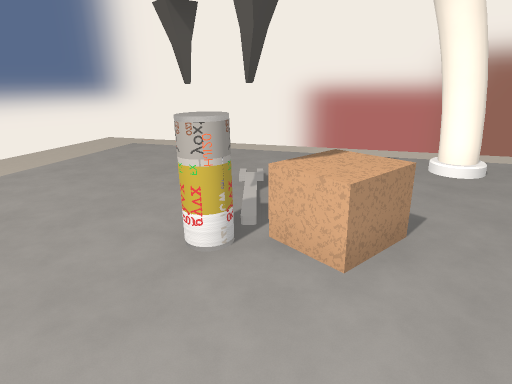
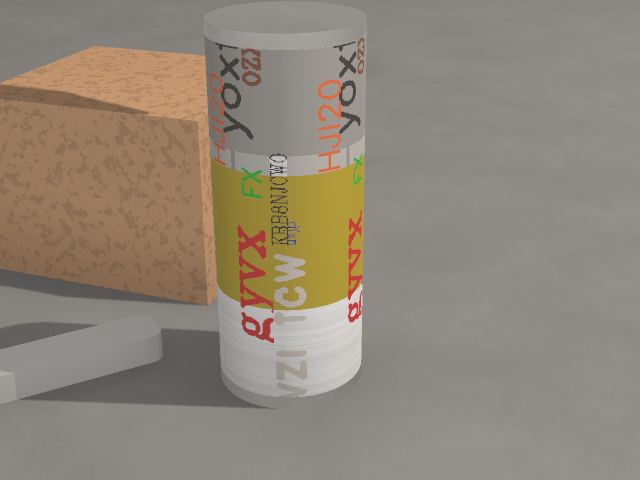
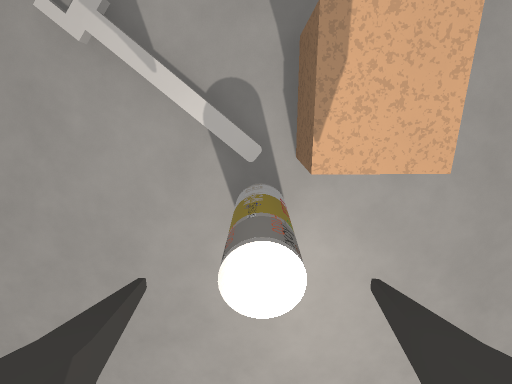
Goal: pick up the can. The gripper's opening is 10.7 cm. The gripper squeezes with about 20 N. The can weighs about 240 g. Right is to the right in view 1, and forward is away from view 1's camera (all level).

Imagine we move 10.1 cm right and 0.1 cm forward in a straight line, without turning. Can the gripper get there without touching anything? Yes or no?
Yes
